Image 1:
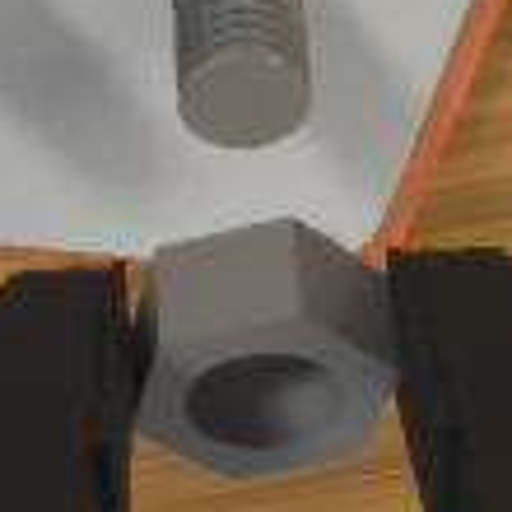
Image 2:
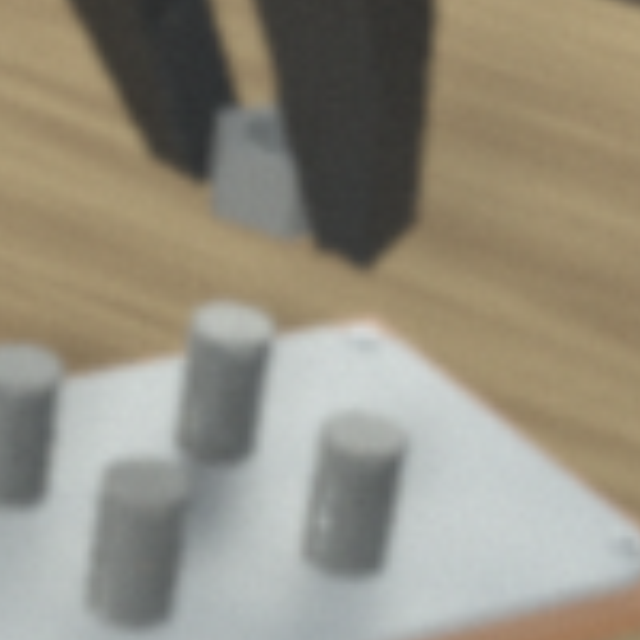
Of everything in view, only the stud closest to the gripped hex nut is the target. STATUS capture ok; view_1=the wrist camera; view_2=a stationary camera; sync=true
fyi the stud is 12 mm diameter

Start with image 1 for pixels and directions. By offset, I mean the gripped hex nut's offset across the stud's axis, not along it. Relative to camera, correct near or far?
Near
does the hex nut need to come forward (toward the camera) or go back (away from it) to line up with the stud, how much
forward, 6.4 mm
